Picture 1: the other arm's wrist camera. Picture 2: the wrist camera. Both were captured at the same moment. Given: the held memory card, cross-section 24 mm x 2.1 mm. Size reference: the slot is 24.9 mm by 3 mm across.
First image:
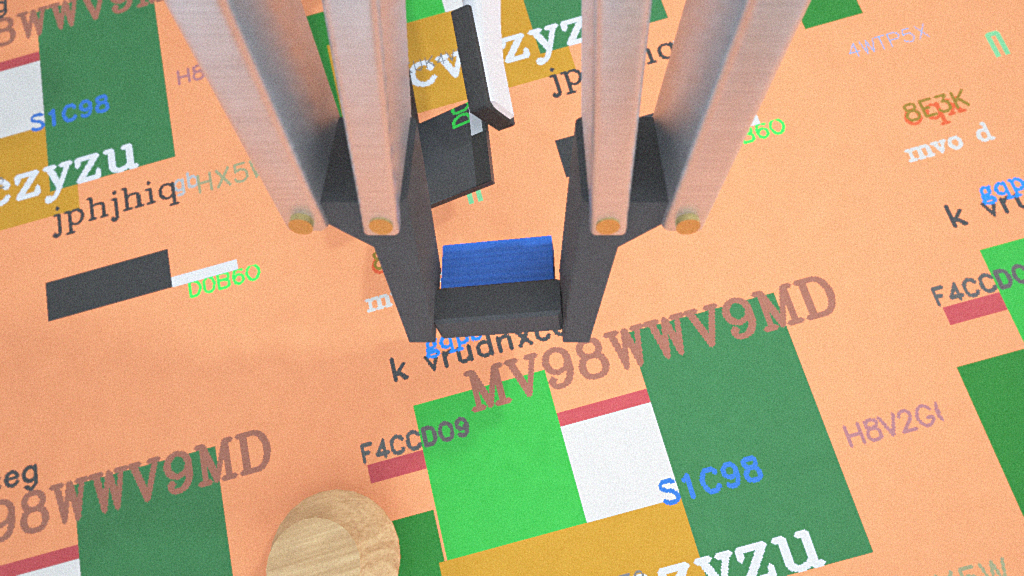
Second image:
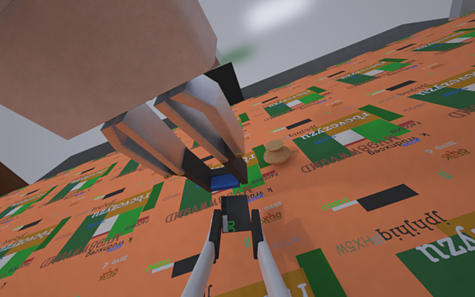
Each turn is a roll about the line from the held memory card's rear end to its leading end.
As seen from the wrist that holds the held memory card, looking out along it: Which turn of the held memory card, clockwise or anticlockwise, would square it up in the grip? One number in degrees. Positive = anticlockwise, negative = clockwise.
0
